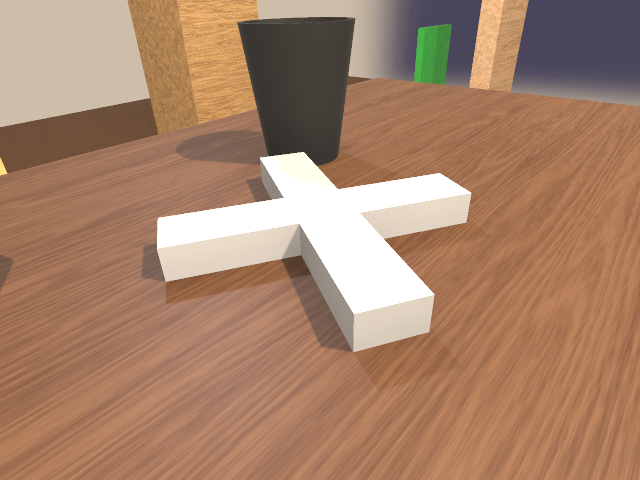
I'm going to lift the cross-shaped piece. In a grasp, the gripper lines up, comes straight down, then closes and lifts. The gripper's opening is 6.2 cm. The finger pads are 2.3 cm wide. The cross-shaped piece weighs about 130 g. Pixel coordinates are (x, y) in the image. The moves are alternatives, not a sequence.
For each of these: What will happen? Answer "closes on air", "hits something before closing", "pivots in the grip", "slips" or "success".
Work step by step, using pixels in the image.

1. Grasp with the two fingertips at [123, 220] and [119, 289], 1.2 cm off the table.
Way in: clear.
Between the pads: nothing. They close 0.4 cm to the side of it.
Answer: closes on air

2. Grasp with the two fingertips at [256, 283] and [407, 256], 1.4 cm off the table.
Way in: clear.
The fingers overlap it by 0.3 cm from their tips.
Width at the pads: 3.0 cm
Once gripped, the pads press on it head-on.
Weight: about 130 g
Center of mass: [320, 220], 5.1 cm horizontally from the middle of where it's gripped
The pads can hold that.
Answer: success

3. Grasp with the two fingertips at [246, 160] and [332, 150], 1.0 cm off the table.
Way in: a finger hits the cup at [335, 21].
Answer: hits something before closing

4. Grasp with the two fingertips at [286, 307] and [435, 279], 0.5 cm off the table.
Way in: clear.
The fingers overlap it by 1.2 cm from their tips.
Width at the pads: 3.0 cm
Once gripped, the pads press on it head-on.
Weight: about 130 g
Center of mass: [320, 220], 5.9 cm horizontally from the middle of where it's gripped
The pads can hold that.
Answer: success

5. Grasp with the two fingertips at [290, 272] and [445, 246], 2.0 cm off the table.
Way in: clear.
Between the pads: nothing. They close 0.3 cm short of it.
Answer: closes on air
